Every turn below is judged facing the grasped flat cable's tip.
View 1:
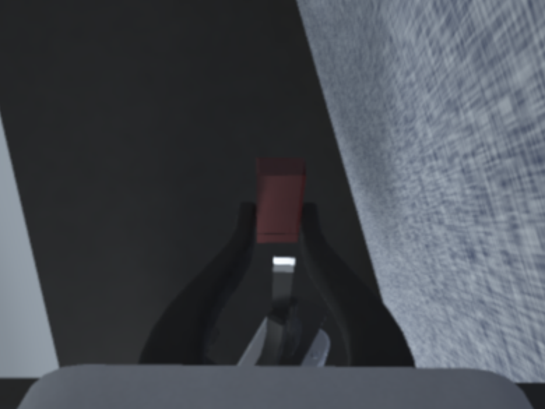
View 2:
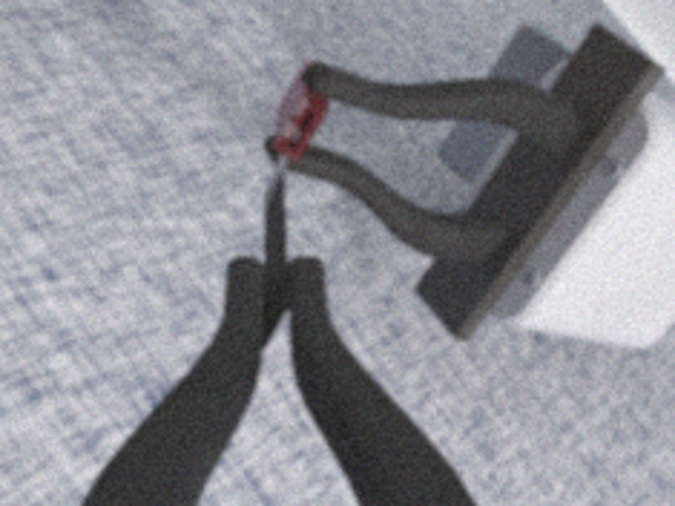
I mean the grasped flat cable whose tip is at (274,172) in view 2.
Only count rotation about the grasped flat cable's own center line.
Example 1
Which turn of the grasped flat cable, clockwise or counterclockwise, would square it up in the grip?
Clockwise
